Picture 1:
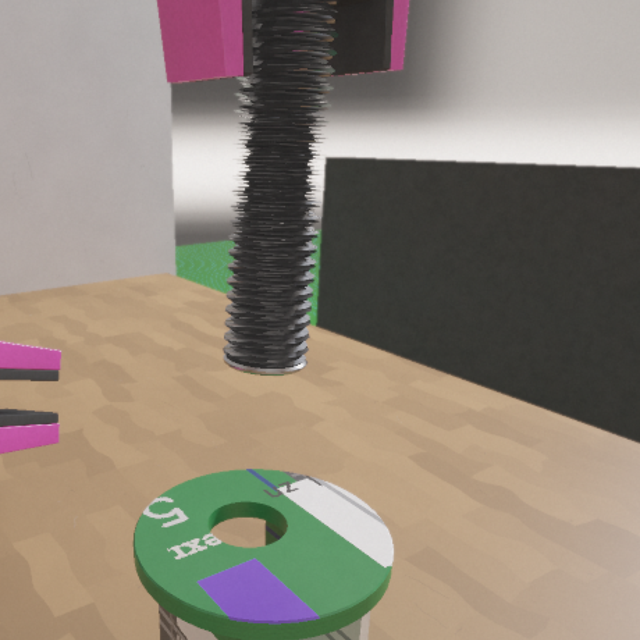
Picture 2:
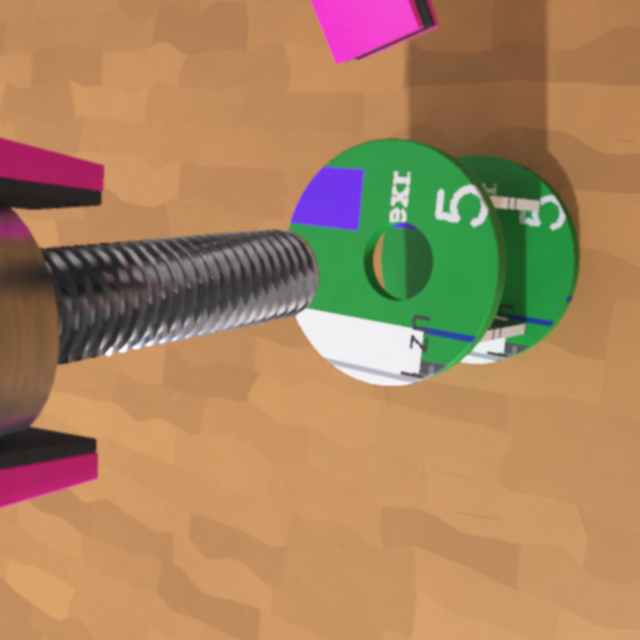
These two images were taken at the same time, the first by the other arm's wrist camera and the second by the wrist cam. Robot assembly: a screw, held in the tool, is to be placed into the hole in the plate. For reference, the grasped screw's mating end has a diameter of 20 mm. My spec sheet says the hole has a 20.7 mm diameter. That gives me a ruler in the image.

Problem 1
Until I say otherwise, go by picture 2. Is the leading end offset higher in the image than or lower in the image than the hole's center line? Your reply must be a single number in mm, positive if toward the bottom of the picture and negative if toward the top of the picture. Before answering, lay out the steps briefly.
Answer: Leading end at (285, 272), hole at (397, 261)
Gap along the axis ≈ 44.4 mm
Pushed straight in, it lands at (387, 268)
Its miss has a component of 7.1 px toward the bottom of the picture
Scale that way ≈ 3.83 px/mm
Offset = 7.1 / 3.83 = 1.9 mm
So: +1.9

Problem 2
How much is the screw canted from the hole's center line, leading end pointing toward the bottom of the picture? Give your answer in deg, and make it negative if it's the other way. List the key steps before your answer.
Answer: Leading end at (285, 272)
50 mm back along its center line: (112, 297)
If it were straight, that would be at (112, 280)
The difference has a component of 17.5 px toward the bottom of the picture
At about 5.69 px/mm, that's 17.5 / 5.69 = 3.1 mm
Its rear end leans asin(3.1 / 50) = 4° that way, so its leading end points toward the top of the picture
So: -4

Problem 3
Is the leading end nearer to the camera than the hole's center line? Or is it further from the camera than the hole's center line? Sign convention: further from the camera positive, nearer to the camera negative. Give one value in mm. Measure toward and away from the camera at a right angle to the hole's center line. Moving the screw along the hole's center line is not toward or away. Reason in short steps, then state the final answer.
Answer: Picture 2: leading end at (285, 272), hole at (397, 261)
Picture 1: leading end at (264, 363), hole at (247, 523)
Let g be the gap along the axis, d the offset away from picture 2's camera, and s the offset downward in picture 2
s ≈ 1.9 mm
In picture 2 it looks 24.6 mm out along the axis: 0.5 g + 0.87 d - 0.01 s = 24.6
In picture 1 it looks 36.4 mm out along the axis: 0.83 g - 0.4 d + 0.39 s = 36.4
Solving: g = 44.3 mm, d = 2.8 mm
So: +2.8

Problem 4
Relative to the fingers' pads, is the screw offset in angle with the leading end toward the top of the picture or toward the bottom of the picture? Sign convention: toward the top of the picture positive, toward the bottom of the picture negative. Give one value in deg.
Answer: +7
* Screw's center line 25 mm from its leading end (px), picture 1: (272, 255)
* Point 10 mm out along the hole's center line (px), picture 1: (247, 489)
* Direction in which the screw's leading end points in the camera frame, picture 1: [-0.03, 0.95, 0.32]
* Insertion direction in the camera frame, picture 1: [0.02, 0.93, 0.36]
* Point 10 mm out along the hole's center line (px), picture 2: (377, 261)
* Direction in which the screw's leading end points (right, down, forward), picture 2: [0.61, -0.11, 0.79]
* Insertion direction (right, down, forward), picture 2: [0.61, -0.04, 0.79]
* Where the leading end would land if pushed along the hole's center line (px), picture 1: (260, 525)

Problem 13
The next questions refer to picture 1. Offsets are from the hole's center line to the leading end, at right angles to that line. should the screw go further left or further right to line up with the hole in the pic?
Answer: further left
